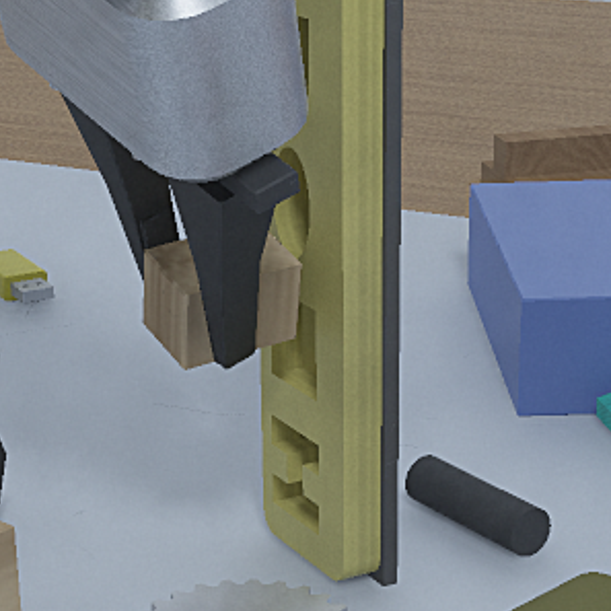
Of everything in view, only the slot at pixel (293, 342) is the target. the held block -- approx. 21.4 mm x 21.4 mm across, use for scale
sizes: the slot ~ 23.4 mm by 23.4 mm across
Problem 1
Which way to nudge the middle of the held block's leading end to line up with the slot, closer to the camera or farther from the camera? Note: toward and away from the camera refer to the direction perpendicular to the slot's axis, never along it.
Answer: farther

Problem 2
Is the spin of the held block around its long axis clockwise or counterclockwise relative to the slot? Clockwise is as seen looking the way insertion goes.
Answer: clockwise

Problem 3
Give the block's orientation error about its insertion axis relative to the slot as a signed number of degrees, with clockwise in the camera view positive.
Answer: 16°

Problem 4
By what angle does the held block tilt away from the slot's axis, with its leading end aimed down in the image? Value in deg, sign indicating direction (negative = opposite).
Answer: -5

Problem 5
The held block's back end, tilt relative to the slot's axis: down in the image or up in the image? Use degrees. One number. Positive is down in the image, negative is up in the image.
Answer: 5

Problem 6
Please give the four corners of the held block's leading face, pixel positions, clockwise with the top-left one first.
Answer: (260,223), (302,264), (296,333), (255,291)

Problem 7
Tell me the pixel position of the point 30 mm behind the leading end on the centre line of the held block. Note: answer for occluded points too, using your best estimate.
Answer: (169,308)

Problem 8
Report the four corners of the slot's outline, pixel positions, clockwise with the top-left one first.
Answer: (269,285), (315,310), (316,401), (271,373)

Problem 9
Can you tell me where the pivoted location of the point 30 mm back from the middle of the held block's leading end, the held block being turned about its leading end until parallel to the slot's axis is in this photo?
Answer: (167,298)

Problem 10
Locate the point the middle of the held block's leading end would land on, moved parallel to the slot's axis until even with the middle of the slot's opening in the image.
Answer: (292,275)
